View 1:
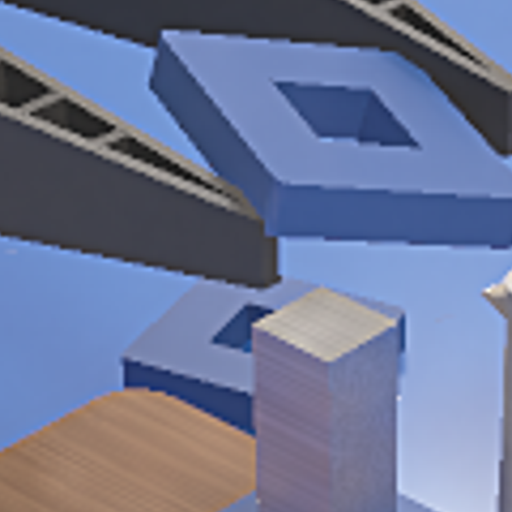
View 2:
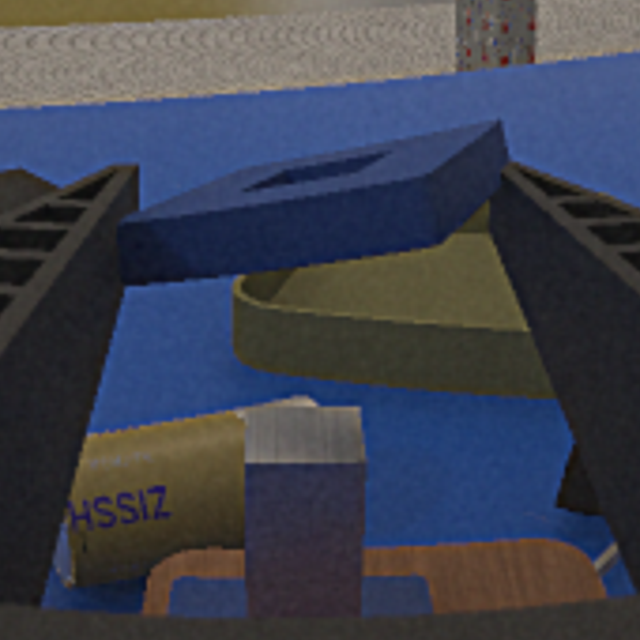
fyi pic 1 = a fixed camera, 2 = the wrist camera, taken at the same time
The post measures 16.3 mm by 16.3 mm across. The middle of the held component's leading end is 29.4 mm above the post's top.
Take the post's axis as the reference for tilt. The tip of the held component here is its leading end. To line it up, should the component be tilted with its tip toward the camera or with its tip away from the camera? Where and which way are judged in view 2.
Tilt it 10° with its tip away from the camera.

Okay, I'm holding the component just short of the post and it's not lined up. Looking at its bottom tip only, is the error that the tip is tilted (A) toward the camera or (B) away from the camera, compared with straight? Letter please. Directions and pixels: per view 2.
A

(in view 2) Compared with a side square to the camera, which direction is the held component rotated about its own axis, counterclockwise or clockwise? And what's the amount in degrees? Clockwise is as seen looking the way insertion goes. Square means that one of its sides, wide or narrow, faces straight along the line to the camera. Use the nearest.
clockwise, 23°

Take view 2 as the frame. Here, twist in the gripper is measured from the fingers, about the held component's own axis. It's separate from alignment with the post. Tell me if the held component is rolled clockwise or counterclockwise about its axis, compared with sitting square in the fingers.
clockwise

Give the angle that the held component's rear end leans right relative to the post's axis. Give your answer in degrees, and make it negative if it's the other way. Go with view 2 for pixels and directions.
-13

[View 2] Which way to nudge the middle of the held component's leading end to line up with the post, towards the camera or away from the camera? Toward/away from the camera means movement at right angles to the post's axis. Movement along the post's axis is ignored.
towards

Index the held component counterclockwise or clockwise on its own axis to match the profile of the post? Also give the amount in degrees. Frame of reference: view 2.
counterclockwise, 22°

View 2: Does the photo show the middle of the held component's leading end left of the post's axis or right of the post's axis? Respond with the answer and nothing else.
right

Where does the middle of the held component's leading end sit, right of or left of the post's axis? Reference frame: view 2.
right

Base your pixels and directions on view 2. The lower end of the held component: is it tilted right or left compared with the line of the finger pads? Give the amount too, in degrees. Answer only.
right, 13°
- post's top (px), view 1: (325, 323)
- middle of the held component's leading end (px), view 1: (331, 166)
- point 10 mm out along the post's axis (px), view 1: (324, 265)
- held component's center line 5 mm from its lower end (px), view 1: (340, 135)
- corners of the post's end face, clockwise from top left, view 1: (251, 324), (321, 285), (398, 322), (329, 362)
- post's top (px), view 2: (304, 433)
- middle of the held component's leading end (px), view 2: (331, 230)
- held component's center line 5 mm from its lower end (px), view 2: (323, 195)
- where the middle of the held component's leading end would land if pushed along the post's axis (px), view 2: (328, 417)
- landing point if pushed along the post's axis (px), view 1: (332, 343)
